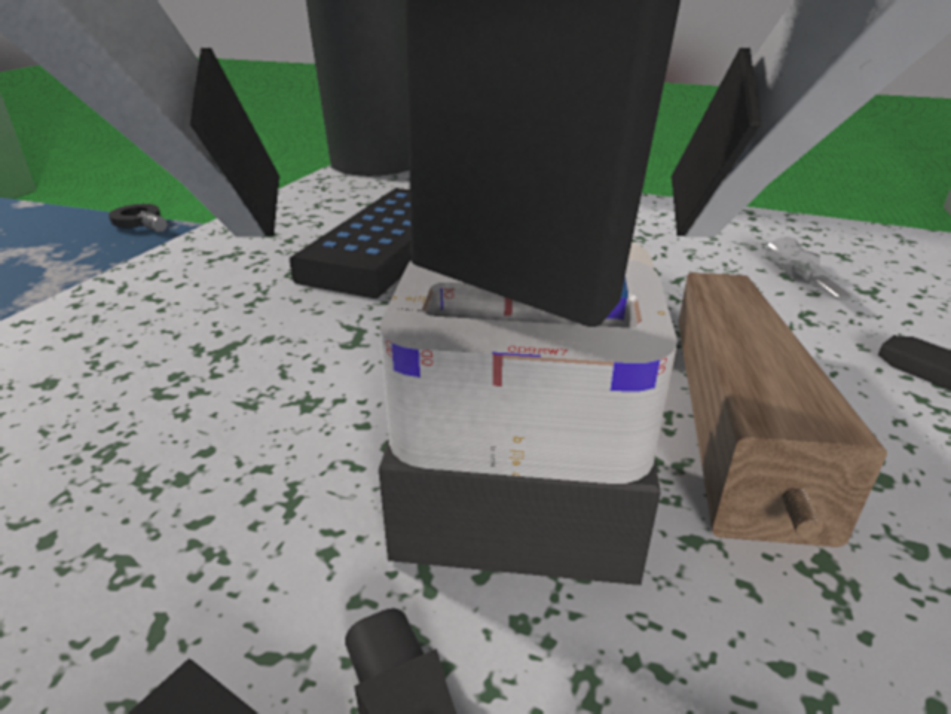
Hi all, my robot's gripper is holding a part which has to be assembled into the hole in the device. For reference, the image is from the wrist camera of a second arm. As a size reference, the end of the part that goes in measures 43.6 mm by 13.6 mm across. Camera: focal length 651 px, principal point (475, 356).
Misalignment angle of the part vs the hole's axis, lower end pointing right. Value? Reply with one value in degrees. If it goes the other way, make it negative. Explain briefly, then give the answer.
Lower end at (512, 280)
50 mm back along its center line: (534, 10)
If it were straight, that would be at (522, 6)
The difference has a component of 12.7 px right
At about 6.14 px/mm, that's 12.7 / 6.14 = 2.1 mm
Its tail end leans asin(2.1 / 50) = 2° that way, so its lower end points left
Answer: -2

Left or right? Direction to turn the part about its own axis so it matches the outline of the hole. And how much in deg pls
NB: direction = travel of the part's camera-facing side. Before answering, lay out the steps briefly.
Across its lower end, its midline runs from (426, 251) to (610, 314)
Matched to the hole, that would run from (408, 271) to (618, 290)
So it's rolled about 25° left
Answer: 25 degrees right

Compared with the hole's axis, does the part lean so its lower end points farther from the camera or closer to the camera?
farther

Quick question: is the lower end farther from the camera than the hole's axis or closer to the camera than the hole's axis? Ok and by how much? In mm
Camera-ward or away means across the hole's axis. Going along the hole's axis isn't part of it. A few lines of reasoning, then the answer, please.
Lower end at (512, 280), hole at (531, 303)
Gap along the axis ≈ 7.4 mm
Pushed straight in, it lands at (511, 312)
Its miss has a component of 9.3 px closer to the camera
Scale that way ≈ 2.2 px/mm
Offset = 9.3 / 2.2 = 4.2 mm
Answer: 4.2 mm closer

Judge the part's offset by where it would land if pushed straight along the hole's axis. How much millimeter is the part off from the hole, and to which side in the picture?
4.3 mm to the left

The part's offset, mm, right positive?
-4.3 mm

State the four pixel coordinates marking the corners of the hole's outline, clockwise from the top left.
(435, 283), (632, 294), (638, 326), (424, 313)

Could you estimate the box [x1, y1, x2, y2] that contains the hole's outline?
[424, 283, 638, 326]

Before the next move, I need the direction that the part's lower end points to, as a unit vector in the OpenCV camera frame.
[-0.04, 0.80, 0.60]

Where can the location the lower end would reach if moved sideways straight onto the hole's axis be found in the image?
(533, 272)
